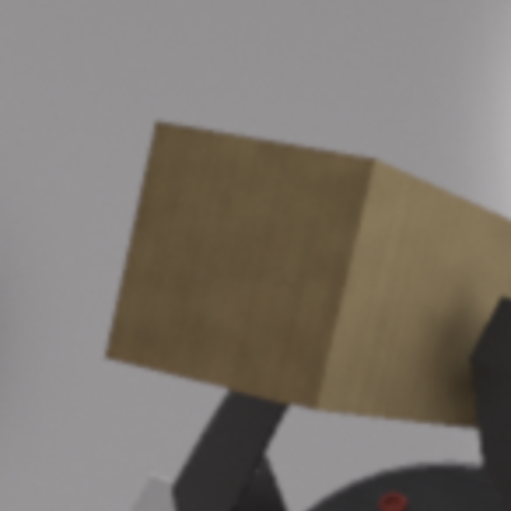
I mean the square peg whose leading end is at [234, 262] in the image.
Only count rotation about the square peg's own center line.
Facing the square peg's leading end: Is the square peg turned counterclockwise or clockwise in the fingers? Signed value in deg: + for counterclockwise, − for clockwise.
4

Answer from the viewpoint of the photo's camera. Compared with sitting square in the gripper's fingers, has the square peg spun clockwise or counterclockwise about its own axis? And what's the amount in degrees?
counterclockwise, 4°

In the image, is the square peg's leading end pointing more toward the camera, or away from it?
toward
